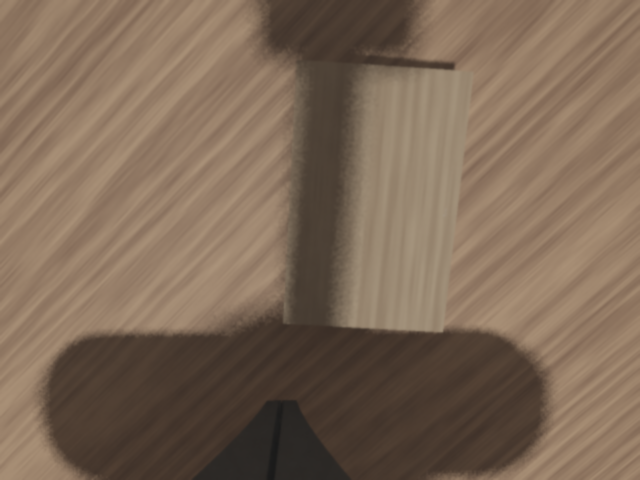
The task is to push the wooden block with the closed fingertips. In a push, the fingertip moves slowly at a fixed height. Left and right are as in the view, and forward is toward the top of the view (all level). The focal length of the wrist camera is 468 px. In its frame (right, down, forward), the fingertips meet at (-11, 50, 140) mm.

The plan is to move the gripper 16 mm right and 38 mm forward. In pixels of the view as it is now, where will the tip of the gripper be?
(335, 284)

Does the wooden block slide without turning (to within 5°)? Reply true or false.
true
